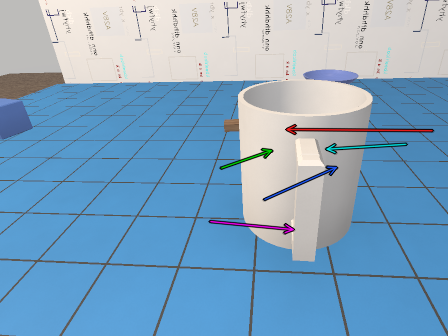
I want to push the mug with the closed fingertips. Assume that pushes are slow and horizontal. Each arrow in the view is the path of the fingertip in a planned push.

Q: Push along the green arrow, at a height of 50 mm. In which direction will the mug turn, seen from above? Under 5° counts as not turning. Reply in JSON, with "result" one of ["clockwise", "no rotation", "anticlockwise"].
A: {"result": "clockwise"}
